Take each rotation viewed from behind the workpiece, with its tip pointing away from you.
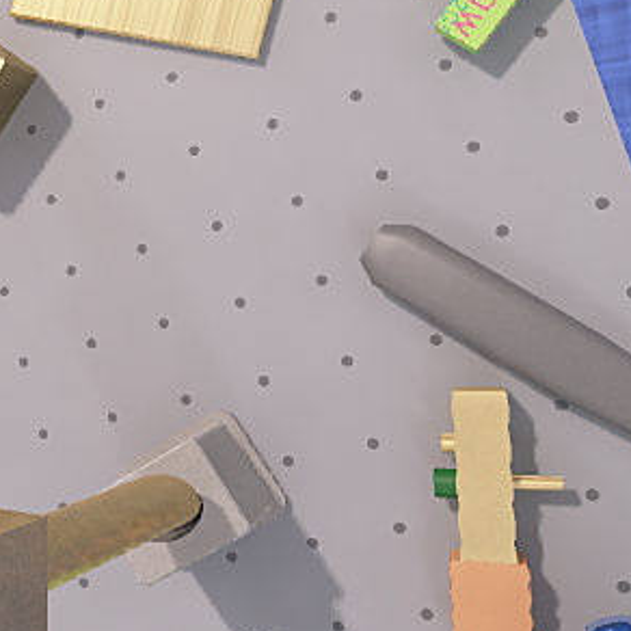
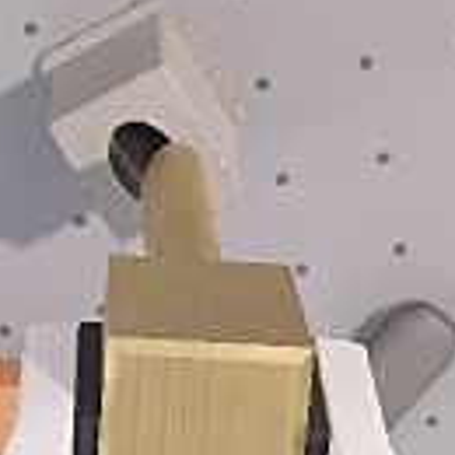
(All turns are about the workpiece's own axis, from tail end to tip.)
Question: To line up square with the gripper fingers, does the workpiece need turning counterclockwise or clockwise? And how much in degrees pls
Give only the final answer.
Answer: 0 degrees

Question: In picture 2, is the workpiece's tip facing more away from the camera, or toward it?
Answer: Away
